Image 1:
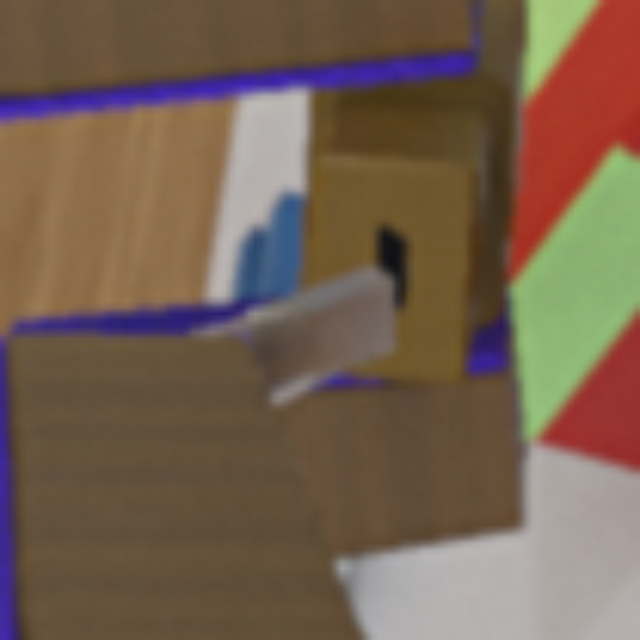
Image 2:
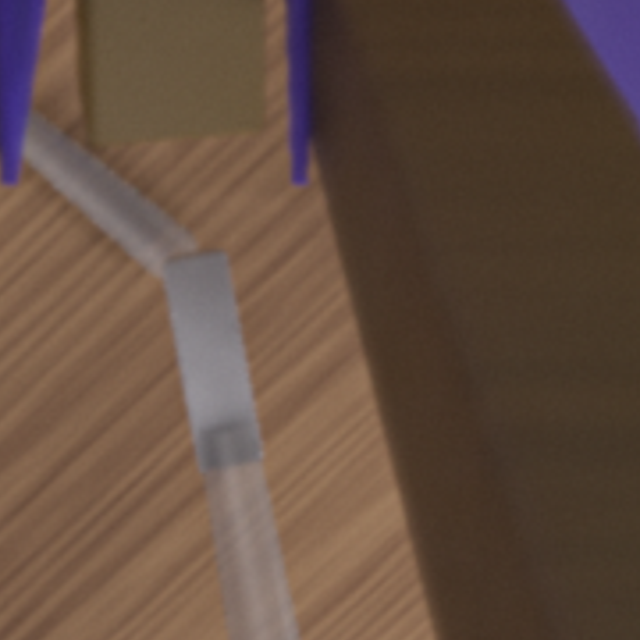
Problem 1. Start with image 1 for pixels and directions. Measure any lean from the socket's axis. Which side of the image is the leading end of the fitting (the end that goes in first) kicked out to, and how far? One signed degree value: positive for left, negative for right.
-19°
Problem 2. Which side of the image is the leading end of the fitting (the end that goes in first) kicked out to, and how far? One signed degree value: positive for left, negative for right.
-19°
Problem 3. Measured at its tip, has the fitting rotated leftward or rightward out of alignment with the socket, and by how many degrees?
Rightward, 19°
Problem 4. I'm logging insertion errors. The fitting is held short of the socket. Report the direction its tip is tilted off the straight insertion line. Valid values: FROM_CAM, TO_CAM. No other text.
FROM_CAM
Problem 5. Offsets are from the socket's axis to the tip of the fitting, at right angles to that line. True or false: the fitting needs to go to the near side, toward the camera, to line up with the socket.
False
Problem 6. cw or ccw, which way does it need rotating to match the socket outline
cw
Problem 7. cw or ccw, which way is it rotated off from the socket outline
ccw
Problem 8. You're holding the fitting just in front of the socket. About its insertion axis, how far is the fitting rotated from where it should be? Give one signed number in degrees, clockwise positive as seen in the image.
-6°
